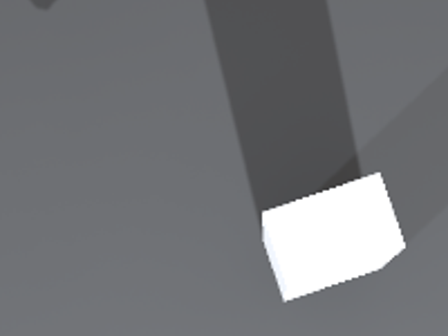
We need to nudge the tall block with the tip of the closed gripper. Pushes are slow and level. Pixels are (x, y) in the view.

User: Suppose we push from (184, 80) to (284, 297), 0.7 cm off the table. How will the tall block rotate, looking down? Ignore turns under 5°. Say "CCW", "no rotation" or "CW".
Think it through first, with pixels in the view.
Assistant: In the view, it goes mostly down.
The center of mass is at (327, 243). Projected to the push's height, it's at (322, 252).
The push's line passes left of the center of mass.
Pushing down, left of the center of mass, turns it counterclockwise.
Answer: CCW
